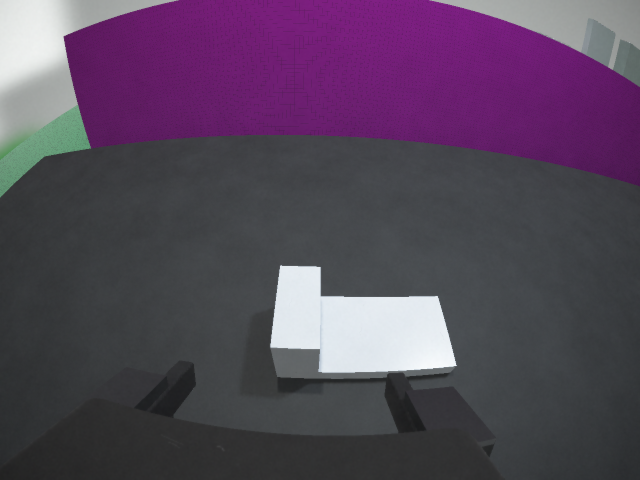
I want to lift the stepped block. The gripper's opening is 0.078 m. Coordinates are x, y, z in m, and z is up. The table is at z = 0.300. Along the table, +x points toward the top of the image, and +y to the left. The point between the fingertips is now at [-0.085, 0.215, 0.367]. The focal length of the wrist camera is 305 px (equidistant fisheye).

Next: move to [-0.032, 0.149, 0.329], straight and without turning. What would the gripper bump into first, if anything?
The stepped block

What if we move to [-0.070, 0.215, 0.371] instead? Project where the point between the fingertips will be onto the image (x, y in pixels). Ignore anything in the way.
[289, 348]

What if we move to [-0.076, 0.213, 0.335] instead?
[297, 389]
